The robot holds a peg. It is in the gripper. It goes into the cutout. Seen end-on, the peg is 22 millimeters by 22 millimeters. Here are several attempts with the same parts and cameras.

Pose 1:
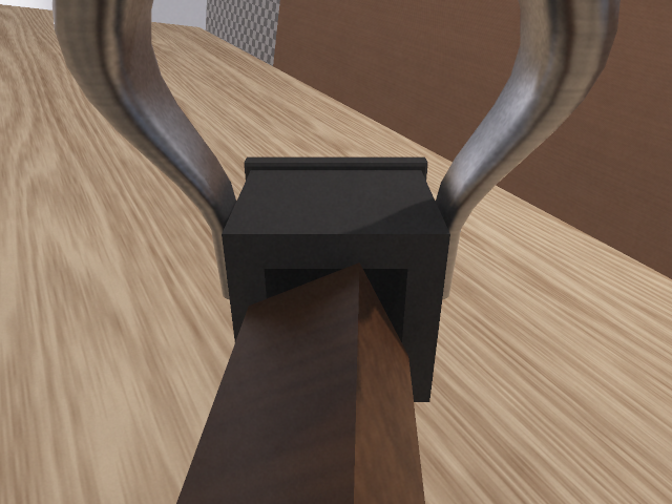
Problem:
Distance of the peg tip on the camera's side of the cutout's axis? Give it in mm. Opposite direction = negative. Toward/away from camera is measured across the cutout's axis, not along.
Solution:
0.0
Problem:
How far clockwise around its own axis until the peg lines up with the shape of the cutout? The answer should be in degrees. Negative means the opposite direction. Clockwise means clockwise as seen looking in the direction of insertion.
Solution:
26
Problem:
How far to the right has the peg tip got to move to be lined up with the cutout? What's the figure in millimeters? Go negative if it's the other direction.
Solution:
1.1
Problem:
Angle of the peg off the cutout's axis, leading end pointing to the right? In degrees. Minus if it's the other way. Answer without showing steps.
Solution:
3
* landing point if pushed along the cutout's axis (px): (330, 326)

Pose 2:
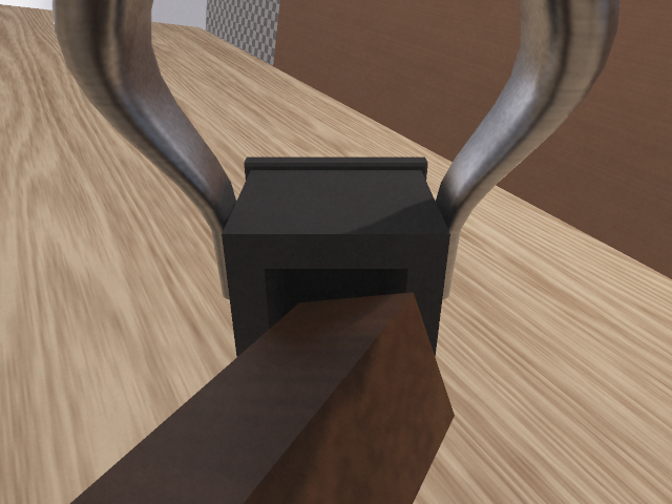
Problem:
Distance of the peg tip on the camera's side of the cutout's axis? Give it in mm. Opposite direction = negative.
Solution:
1.8
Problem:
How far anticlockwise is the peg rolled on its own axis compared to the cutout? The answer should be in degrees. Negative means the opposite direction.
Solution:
23
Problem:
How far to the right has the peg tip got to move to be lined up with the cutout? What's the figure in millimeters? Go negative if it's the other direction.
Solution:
-6.3
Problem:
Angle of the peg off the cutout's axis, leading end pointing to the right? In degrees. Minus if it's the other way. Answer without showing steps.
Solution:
30
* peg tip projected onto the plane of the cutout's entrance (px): (369, 317)

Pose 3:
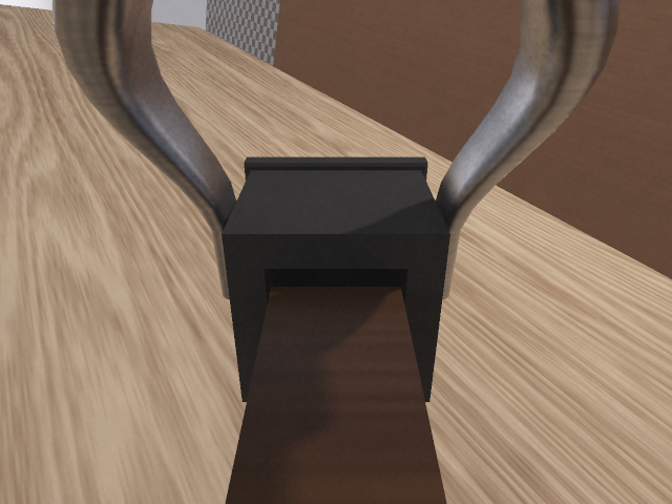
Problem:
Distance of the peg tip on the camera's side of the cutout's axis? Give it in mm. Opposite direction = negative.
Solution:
0.0
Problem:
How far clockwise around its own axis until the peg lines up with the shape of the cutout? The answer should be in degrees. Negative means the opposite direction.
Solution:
0
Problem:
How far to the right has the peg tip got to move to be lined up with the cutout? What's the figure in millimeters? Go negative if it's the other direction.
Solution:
0.0
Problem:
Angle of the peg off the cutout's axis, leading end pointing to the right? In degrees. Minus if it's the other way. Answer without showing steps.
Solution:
0
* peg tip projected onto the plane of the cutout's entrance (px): (336, 326)

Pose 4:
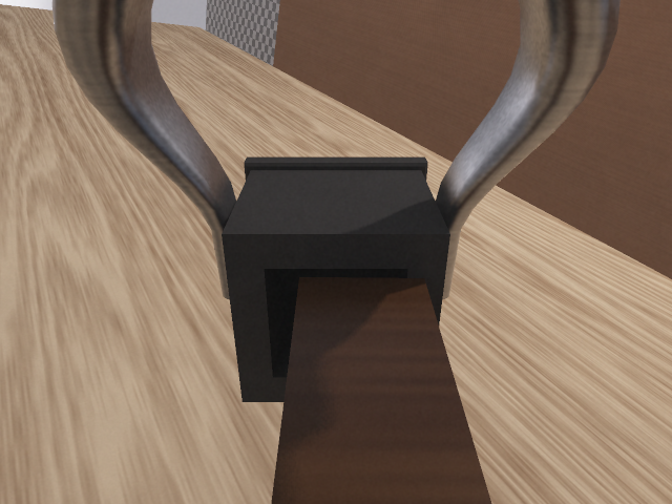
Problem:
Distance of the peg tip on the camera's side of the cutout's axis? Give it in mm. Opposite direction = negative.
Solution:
-0.4
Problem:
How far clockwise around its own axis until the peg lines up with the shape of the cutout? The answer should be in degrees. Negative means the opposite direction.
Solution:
-1
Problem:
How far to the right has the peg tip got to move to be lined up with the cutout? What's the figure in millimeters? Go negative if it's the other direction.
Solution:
-4.4
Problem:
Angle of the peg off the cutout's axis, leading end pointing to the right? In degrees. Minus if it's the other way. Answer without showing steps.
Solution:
0
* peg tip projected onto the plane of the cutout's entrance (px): (359, 327)

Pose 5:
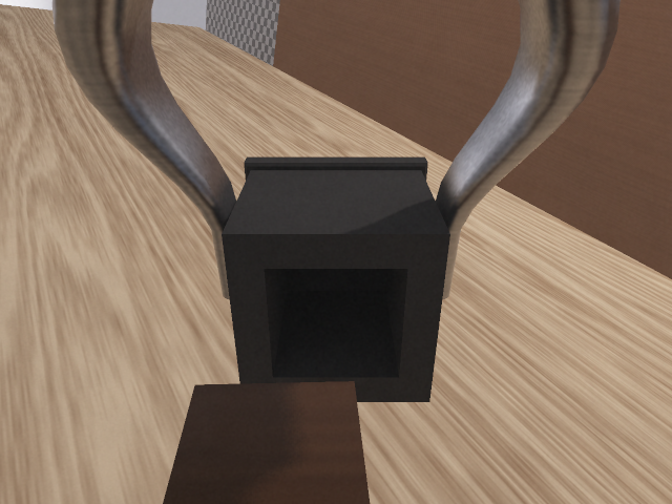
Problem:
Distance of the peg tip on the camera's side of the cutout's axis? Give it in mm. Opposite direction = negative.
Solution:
-4.1
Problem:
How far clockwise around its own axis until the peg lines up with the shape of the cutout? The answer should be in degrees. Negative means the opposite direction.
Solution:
-1
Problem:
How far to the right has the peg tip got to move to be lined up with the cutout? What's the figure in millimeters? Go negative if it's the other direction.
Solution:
8.4
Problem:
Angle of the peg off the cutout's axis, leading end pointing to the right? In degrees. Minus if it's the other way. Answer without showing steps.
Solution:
-3
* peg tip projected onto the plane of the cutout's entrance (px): (290, 341)

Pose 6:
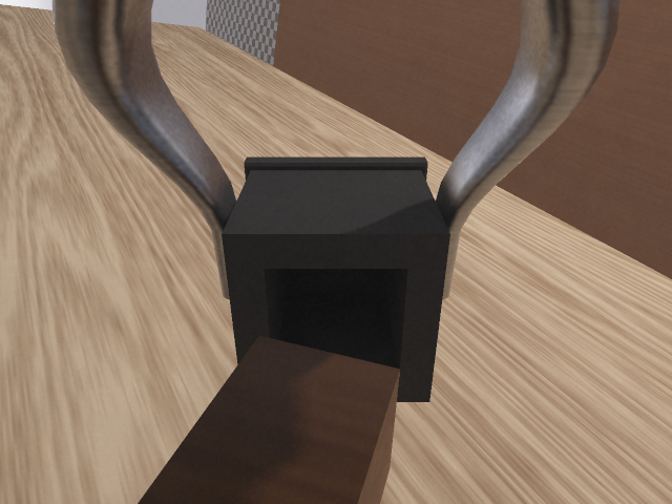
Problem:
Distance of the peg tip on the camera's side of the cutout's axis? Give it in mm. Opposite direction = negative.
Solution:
-2.4
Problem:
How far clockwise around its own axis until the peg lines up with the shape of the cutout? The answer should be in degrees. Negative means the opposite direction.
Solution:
-1
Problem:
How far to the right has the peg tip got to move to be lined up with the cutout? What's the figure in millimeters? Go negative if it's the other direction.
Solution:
1.5
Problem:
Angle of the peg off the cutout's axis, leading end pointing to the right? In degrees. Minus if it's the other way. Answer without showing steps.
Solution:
19
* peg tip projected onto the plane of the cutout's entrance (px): (328, 336)

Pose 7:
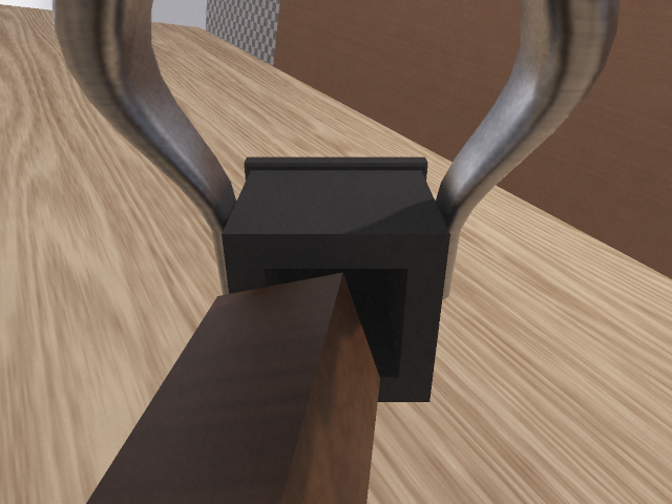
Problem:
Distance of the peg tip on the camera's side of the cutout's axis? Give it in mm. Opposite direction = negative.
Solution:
3.1
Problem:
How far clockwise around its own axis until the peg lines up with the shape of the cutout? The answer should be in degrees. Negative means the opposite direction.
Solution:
18
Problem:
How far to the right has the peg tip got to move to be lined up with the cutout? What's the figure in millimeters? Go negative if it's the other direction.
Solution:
6.2
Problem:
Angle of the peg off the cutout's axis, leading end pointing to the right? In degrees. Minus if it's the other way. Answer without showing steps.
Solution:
9
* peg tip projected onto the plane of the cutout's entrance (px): (303, 311)

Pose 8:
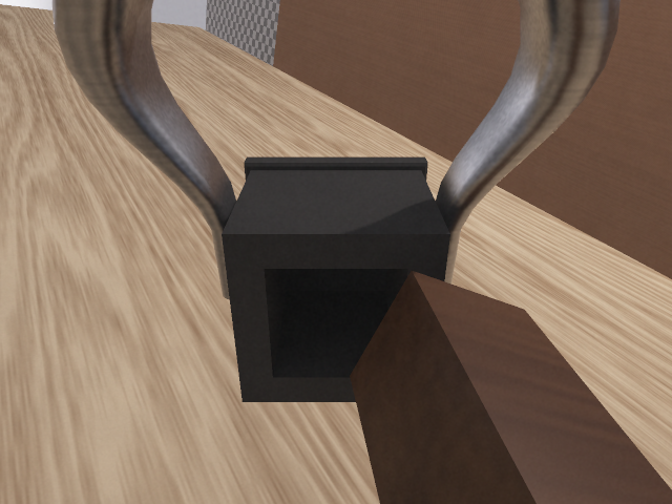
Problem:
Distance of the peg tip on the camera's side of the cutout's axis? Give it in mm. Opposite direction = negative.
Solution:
0.9
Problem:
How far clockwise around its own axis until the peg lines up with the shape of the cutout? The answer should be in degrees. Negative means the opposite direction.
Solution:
-25
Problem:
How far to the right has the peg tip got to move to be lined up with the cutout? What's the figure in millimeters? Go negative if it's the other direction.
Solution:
-17.1
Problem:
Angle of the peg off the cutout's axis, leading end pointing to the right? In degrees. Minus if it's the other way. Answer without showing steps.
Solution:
-8
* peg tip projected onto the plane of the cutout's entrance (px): (427, 311)
